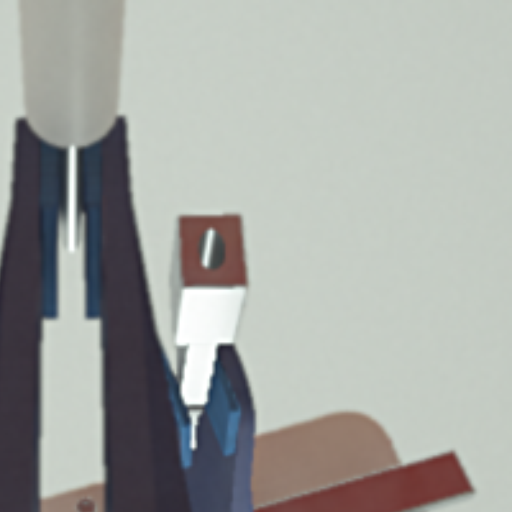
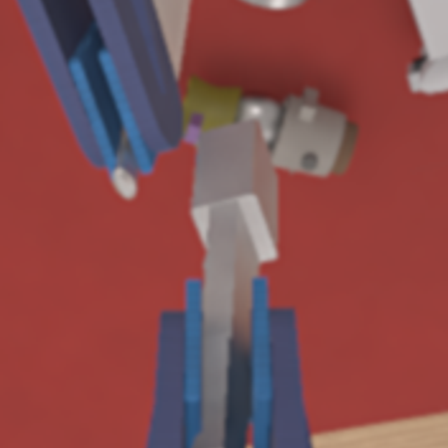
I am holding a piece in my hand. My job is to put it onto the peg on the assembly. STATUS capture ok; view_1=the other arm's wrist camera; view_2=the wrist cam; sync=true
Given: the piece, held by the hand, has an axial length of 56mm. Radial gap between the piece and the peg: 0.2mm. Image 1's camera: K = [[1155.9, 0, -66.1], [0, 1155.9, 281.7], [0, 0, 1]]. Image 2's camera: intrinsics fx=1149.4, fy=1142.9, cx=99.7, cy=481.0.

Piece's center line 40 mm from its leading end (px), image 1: (189, 377)
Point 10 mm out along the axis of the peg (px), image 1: (70, 274)
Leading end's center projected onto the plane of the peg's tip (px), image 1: (213, 243)
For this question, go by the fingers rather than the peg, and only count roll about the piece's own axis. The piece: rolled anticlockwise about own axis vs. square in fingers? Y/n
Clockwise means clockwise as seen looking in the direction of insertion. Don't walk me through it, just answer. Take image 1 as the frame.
Yes
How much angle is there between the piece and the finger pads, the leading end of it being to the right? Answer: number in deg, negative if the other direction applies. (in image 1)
3
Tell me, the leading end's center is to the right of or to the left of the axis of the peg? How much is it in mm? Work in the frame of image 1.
Right, 17.4 mm
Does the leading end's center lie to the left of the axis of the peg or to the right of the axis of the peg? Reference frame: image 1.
Right
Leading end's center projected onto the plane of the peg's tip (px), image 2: (239, 149)
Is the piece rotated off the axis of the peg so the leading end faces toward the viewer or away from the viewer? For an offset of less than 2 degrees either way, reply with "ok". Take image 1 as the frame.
ok
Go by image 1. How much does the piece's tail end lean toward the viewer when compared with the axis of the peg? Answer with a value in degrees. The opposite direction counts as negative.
-1
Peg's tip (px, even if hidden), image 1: (70, 235)
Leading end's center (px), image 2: (238, 156)
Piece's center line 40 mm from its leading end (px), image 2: (227, 371)
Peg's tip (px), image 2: (123, 186)
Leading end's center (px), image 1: (212, 249)
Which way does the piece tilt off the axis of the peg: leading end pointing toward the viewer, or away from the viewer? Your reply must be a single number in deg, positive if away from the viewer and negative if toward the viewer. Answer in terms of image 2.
0
